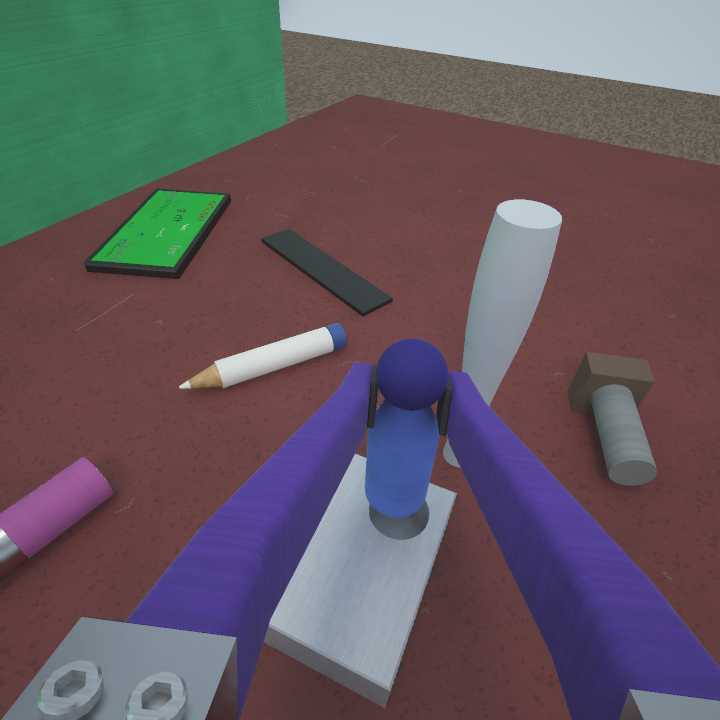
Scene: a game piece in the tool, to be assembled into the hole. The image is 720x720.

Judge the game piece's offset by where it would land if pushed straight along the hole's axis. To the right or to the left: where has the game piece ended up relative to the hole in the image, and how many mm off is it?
To the left, 3 mm
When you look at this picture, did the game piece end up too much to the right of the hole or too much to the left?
left
